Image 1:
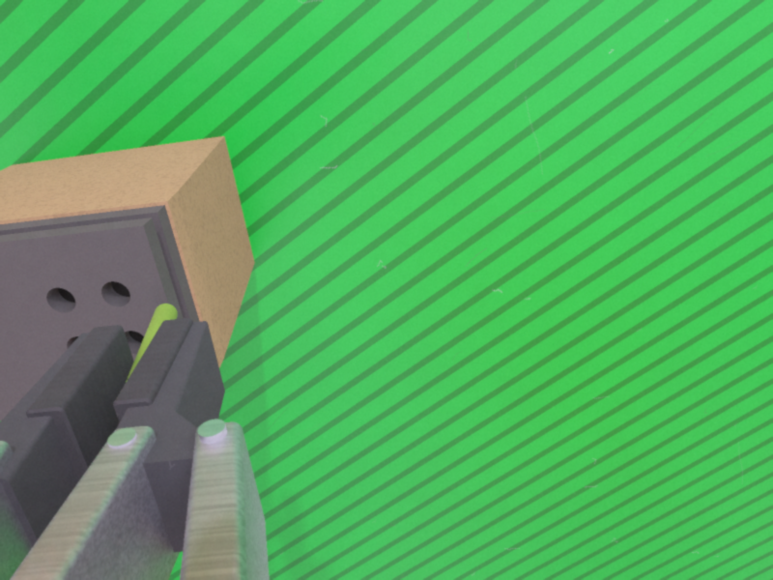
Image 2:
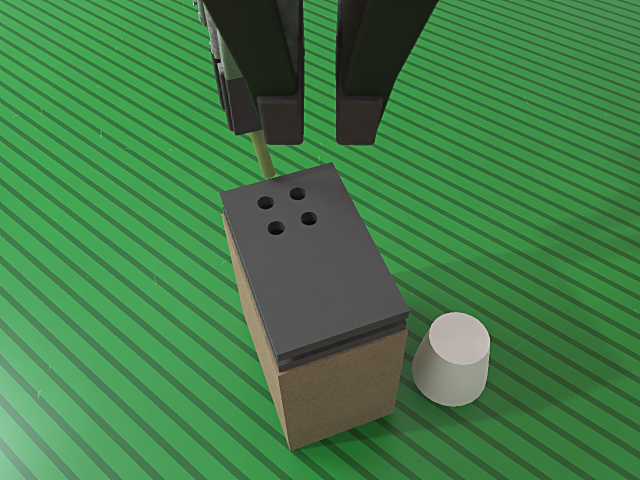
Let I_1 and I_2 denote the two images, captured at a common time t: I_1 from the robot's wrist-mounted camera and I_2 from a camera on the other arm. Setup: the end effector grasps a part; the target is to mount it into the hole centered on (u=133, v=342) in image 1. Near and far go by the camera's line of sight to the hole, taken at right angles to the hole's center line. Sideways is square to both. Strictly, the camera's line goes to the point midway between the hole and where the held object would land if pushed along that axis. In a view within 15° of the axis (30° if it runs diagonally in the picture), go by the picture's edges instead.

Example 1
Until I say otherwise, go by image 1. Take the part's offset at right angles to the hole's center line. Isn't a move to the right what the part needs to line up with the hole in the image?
No
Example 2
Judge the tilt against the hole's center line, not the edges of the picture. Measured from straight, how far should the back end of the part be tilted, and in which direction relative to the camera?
15°, away from the camera
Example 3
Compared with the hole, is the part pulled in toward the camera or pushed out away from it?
Pulled in
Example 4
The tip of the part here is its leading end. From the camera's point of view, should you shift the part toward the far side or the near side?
The far side
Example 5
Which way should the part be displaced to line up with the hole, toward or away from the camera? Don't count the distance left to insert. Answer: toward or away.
away
